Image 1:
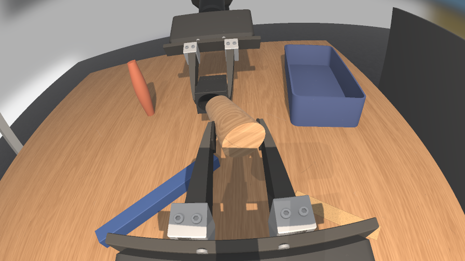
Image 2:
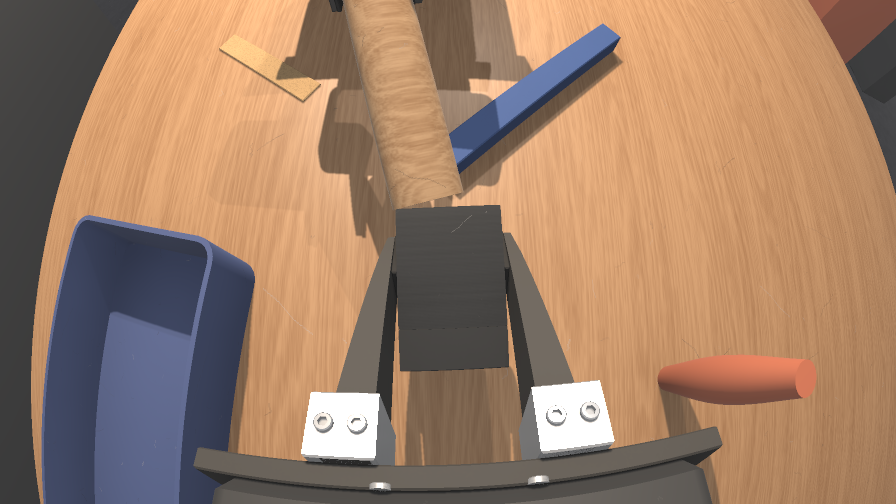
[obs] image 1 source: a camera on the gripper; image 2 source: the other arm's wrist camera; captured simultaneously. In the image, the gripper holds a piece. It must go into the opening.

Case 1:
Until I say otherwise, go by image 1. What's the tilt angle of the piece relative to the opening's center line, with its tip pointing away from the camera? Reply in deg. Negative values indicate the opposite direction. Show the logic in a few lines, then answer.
Tip at (217, 105)
50 mm back along its center line: (225, 115)
If it were straight, that would be at (215, 132)
The difference has a component of 15.4 px closer to the camera
At about 0.96 px/mm, that's 15.4 / 0.96 = 16.0 mm
Its rear end leans asin(16.0 / 50) = 19° that way, so its tip points farther from the camera
Answer: 19
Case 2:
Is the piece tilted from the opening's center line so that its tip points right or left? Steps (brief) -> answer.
Tip at (217, 105)
50 mm back along its center line: (225, 115)
If it were straight, that would be at (215, 132)
The difference has a component of 8.3 px right
At about 1.16 px/mm, that's 8.3 / 1.16 = 7.2 mm
Its rear end leans asin(7.2 / 50) = 8° that way, so its tip points left
Answer: left
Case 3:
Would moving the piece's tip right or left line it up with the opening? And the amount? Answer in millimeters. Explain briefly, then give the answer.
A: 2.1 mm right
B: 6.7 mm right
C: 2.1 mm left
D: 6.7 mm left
Tip at (217, 105), opening at (211, 102)
Gap along the axis ≈ 6.0 mm
Pushed straight in, it lands at (217, 102)
Its miss has a component of 6.1 px right
Scale that way ≈ 0.91 px/mm
Offset = 6.1 / 0.91 = 6.7 mm
Answer: D
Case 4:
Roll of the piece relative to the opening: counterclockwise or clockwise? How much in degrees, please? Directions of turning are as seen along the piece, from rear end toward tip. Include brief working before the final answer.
Across its tip, its midline runs from (206, 111) to (228, 99)
Matched to the opening, that would run from (204, 106) to (229, 103)
So it's rolled about 22° counterclockwise
Answer: 22 deg counterclockwise
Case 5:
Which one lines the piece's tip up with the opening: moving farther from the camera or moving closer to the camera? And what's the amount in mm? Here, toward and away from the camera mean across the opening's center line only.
1.2 mm farther
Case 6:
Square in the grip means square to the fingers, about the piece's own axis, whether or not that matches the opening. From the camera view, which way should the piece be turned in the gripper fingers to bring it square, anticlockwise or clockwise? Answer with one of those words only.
clockwise
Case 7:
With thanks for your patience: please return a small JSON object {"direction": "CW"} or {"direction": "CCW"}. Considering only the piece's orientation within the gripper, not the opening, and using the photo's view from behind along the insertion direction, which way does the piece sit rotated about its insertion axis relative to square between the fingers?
{"direction": "CCW"}
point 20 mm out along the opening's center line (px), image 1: (210, 111)
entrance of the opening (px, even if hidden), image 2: (448, 216)
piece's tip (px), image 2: (428, 201)
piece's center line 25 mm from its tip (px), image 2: (412, 135)
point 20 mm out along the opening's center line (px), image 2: (446, 164)
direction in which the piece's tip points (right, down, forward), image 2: [0.25, 0.96, 0.13]
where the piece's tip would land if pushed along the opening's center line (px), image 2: (429, 217)
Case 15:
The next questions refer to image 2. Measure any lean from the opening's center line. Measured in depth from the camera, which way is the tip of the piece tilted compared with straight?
Away from the camera
